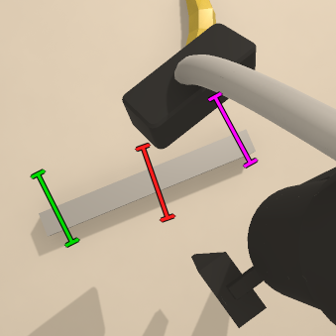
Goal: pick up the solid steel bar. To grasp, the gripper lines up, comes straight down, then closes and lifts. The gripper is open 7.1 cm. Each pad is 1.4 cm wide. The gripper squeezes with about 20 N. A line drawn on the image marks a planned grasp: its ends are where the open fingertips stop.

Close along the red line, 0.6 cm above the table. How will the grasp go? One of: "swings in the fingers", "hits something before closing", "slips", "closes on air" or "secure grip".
secure grip
